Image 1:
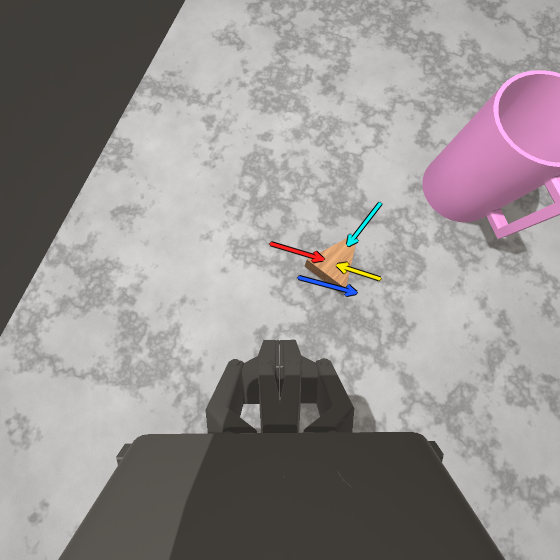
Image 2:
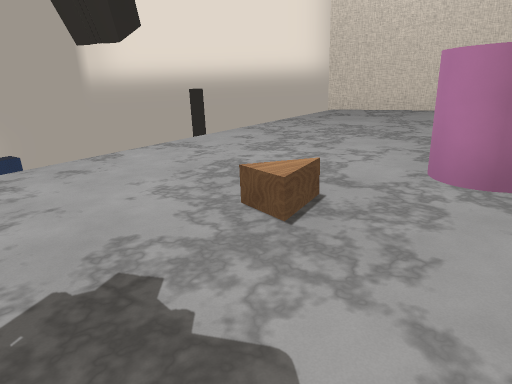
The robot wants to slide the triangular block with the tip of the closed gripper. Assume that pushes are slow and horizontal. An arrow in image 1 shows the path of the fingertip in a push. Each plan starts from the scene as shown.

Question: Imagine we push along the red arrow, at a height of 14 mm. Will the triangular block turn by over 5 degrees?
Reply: Yes.

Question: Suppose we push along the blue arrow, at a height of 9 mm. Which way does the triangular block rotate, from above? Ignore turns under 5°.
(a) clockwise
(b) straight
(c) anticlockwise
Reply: c
